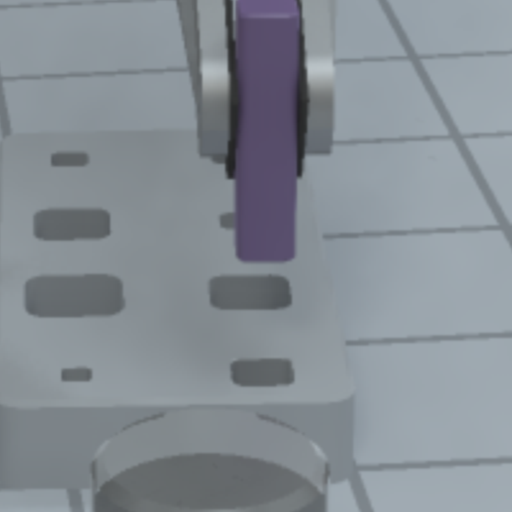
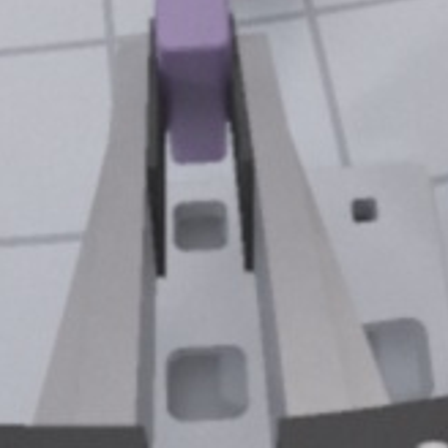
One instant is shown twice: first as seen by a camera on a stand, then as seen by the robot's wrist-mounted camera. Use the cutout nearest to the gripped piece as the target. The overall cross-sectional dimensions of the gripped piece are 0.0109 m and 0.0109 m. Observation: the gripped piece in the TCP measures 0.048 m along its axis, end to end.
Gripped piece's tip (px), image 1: (264, 251)
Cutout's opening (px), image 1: (262, 371)
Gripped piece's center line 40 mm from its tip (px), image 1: (266, 48)
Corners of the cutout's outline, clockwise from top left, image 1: (229, 358), (290, 357), (295, 384), (233, 386)
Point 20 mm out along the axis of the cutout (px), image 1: (263, 277)
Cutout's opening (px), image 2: (200, 225)
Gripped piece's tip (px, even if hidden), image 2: (198, 139)
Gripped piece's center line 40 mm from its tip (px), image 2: (193, 43)
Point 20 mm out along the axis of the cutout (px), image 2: (198, 197)
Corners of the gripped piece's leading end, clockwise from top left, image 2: (171, 117), (222, 114), (225, 160), (173, 163)
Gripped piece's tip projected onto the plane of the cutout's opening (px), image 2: (200, 187)
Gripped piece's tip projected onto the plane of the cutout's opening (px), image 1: (262, 393)
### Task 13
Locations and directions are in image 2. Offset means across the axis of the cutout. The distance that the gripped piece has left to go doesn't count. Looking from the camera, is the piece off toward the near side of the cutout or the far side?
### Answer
Far side
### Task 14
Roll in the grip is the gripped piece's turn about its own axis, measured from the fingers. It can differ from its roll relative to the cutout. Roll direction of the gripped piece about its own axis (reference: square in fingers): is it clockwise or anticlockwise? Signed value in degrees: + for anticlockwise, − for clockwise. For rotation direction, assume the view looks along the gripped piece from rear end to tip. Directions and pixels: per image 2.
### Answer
0
